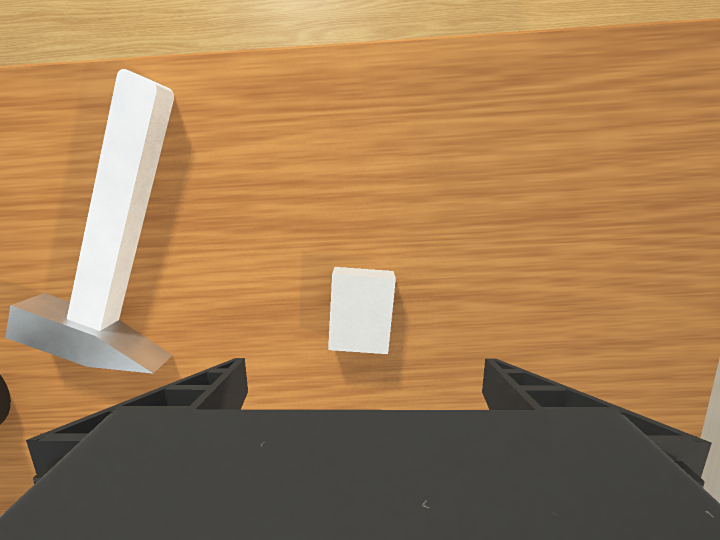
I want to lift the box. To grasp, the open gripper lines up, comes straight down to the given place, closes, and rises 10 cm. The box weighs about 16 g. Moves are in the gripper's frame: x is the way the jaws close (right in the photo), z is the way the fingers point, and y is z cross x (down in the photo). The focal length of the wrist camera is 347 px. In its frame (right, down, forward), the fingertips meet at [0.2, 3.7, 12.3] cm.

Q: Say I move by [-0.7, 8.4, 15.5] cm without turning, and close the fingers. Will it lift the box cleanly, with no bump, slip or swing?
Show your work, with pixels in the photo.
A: Open fingertips: [307, 361] and [406, 361]
Their height above the table: 0.5 cm
Way in: clear.
Between the pads: nothing. They close 0.9 cm to the side of it.
Answer: No

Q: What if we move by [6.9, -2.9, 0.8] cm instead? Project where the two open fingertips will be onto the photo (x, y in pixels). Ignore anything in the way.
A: [441, 290] and [682, 290]

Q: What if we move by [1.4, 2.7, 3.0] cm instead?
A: [303, 390] and [487, 390]

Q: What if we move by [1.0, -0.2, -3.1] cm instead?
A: [246, 433] and [562, 435]

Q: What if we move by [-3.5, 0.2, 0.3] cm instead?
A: [155, 374] and [384, 374]
